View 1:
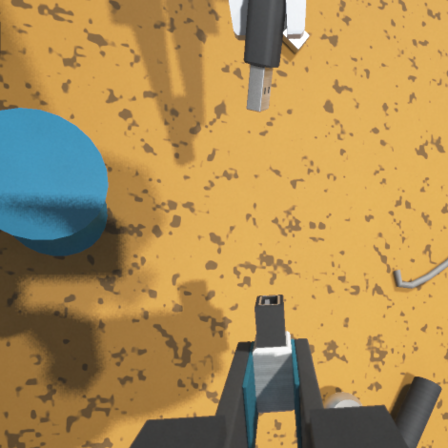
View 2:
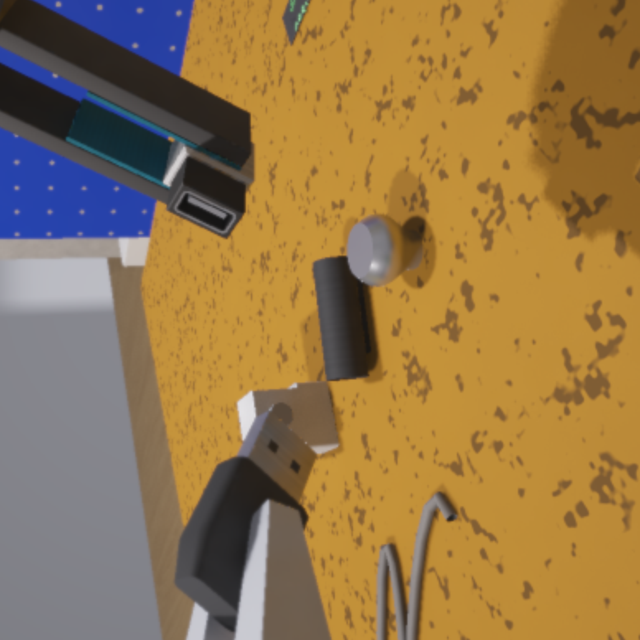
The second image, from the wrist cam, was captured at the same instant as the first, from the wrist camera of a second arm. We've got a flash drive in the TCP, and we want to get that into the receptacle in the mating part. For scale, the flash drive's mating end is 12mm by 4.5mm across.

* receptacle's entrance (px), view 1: (269, 300)
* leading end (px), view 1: (257, 109)
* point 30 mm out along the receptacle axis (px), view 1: (263, 200)
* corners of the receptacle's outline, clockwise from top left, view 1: (261, 296), (278, 295), (278, 304), (260, 305)
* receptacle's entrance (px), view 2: (205, 212)
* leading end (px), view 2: (286, 435)
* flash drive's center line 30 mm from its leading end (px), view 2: (221, 586)
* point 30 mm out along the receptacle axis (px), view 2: (196, 293)
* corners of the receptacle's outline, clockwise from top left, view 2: (186, 191), (234, 215), (223, 232), (175, 209)
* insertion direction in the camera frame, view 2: [0.06, -0.61, 0.79]
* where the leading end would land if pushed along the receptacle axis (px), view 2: (278, 246)
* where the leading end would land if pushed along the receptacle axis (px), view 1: (269, 288)
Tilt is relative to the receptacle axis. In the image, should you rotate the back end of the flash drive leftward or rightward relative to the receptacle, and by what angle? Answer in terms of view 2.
Rightward, 20.0°
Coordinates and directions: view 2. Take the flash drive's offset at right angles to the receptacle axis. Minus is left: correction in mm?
-17.5 mm
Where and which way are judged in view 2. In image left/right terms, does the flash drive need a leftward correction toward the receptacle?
Yes
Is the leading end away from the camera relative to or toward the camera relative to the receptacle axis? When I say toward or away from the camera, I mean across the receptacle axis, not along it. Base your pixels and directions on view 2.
away
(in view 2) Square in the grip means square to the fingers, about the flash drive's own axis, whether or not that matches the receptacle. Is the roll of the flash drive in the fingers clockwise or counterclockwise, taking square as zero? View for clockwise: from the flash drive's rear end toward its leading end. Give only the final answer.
clockwise
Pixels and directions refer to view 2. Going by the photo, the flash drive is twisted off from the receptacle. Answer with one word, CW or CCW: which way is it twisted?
CW
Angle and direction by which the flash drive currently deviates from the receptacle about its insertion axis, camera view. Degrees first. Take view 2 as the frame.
10.9° clockwise
